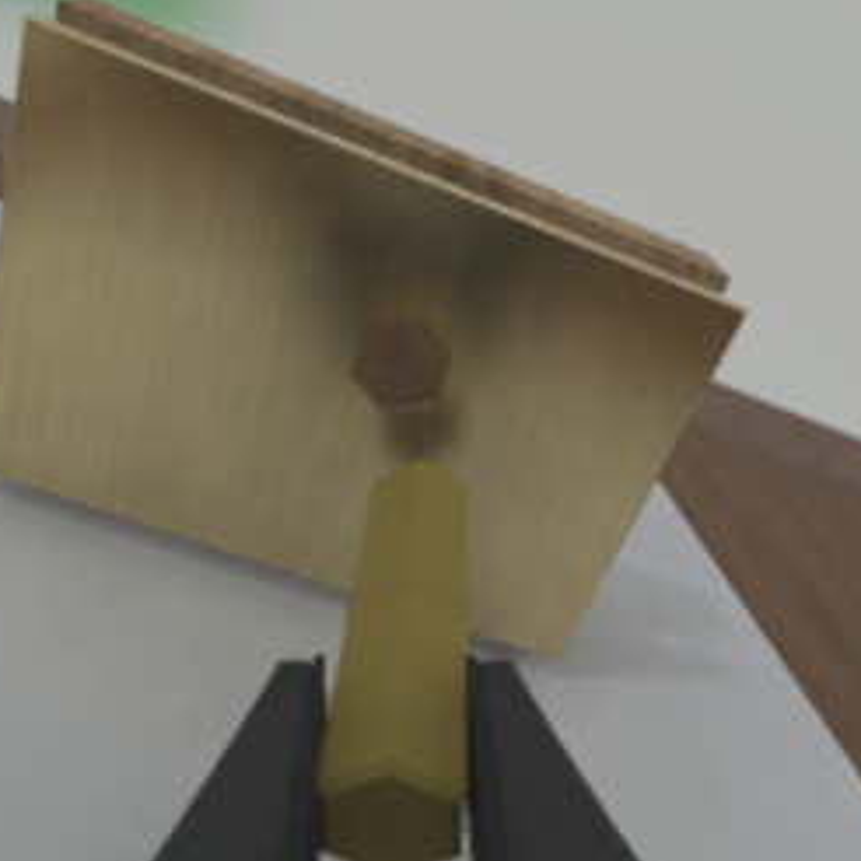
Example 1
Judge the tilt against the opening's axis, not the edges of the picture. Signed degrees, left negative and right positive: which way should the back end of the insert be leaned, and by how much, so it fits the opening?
+2°

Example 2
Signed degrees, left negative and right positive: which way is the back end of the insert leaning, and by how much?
-2°

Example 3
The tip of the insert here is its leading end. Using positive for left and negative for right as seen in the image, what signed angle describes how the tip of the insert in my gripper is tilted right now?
-2°

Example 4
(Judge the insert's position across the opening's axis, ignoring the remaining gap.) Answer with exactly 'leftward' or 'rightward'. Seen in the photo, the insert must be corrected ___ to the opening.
leftward

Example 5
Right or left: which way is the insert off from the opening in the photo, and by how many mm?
Right, 4.5 mm

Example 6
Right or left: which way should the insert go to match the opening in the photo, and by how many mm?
Left, 4.5 mm

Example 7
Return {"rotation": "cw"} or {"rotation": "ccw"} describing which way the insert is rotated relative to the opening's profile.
{"rotation": "ccw"}

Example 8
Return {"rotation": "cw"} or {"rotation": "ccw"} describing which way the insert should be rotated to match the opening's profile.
{"rotation": "cw"}

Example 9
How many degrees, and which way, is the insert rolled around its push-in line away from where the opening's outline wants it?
20° counterclockwise.

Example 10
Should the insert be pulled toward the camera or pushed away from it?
pulled

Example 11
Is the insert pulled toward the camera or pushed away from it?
pushed

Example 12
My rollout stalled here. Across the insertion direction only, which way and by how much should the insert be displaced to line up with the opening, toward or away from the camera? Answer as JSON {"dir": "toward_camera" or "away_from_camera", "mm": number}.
{"dir": "toward_camera", "mm": 18.1}
